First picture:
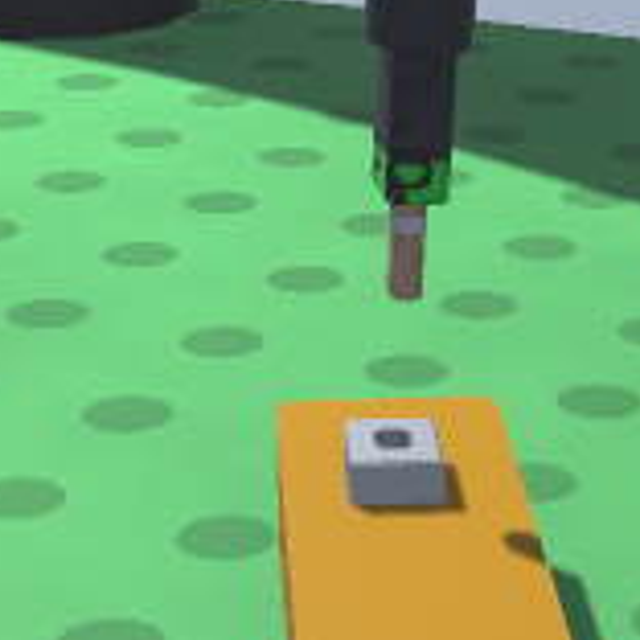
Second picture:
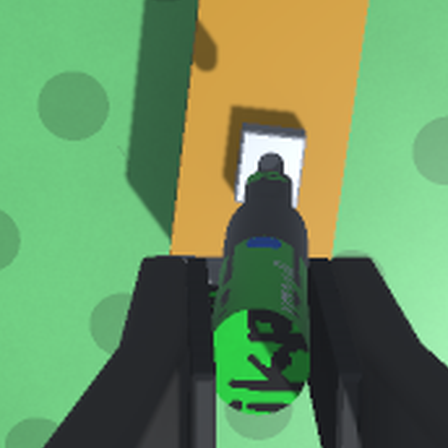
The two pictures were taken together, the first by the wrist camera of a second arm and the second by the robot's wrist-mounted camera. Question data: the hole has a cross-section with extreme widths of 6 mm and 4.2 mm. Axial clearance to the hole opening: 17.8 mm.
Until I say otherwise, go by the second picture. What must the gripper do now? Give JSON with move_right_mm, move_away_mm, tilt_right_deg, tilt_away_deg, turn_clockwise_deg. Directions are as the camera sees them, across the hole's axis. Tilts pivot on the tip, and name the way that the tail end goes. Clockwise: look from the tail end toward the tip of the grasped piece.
{"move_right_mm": 0.3, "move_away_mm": 2.5, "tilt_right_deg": 3, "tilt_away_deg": 2, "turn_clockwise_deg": 6}
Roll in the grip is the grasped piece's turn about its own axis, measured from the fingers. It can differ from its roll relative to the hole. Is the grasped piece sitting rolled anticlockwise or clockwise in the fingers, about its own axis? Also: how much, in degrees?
0 deg
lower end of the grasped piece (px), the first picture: (403, 292)
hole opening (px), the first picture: (393, 438)
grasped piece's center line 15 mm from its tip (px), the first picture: (411, 154)
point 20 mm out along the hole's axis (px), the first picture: (392, 265)
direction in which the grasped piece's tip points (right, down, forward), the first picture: [-0.09, 0.89, 0.46]
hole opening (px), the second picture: (270, 170)
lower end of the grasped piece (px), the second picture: (270, 187)
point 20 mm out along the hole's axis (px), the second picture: (275, 207)
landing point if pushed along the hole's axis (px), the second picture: (266, 155)
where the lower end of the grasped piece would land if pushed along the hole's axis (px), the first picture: (403, 447)
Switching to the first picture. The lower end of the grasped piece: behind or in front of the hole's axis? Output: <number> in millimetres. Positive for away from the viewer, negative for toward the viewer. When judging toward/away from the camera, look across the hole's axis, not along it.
-2.3
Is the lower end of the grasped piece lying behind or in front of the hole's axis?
in front
